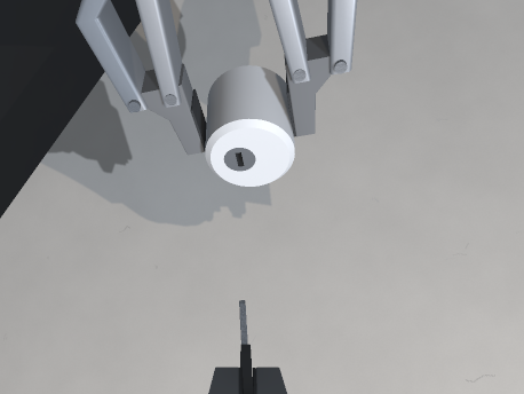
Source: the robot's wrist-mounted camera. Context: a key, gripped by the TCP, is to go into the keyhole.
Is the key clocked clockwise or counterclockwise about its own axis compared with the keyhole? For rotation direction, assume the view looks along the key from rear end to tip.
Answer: clockwise
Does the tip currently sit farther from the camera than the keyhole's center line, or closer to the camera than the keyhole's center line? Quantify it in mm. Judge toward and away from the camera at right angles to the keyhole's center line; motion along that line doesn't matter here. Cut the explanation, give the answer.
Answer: farther, 1.4 mm
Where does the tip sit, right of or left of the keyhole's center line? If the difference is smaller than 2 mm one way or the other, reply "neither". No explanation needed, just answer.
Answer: neither
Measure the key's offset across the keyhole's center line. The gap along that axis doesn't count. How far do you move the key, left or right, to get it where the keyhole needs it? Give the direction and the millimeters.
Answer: 1.2 mm left
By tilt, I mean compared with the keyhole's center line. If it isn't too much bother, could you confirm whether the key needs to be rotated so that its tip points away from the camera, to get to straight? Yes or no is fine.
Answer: No
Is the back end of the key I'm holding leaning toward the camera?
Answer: Yes.
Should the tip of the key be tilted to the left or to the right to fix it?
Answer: The tip should be tilted to the right.
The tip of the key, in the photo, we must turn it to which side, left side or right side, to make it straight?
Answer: right
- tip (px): (242, 301)
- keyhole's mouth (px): (239, 159)
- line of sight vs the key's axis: 59°
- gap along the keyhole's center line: 68.0 mm
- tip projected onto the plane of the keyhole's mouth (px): (242, 162)
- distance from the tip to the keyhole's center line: 1.9 mm
